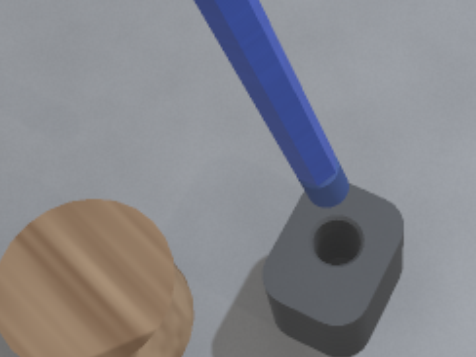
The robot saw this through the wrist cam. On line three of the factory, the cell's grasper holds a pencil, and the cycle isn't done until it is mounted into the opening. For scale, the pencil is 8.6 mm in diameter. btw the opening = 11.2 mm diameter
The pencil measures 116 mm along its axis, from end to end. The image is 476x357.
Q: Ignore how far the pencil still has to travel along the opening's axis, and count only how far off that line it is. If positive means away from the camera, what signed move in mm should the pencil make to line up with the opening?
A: +3 mm
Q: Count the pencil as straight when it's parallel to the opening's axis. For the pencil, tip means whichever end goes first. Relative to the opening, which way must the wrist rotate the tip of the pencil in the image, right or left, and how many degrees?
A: Left, 9.8 degrees
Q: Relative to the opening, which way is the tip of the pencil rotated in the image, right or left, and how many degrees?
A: Right, 9.8 degrees
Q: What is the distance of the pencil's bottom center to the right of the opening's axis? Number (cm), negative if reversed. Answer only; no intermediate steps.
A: 0.0
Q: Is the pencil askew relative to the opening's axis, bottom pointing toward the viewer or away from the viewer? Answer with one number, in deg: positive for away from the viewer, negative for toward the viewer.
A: -2.2
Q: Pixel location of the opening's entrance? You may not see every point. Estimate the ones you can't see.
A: (336, 241)
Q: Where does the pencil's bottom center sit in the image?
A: (329, 190)
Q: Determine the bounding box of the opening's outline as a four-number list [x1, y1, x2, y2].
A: [312, 218, 360, 263]
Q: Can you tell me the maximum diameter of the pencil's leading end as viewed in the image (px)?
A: 33 px
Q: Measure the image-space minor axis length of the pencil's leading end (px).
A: 29 px
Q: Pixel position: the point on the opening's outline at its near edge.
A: (339, 263)
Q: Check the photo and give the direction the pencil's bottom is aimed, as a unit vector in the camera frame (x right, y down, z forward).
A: [0.19, 0.49, 0.85]
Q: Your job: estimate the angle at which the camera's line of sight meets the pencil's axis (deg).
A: 27.1°
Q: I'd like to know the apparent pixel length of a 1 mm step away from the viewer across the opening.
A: 4.1
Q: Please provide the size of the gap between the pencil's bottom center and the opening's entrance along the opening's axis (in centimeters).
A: 3.8 cm
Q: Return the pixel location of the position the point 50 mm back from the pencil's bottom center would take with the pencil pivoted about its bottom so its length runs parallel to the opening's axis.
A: (315, 69)
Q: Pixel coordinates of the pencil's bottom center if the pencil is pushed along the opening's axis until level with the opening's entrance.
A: (336, 255)
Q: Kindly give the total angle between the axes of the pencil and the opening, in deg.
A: 10.1°
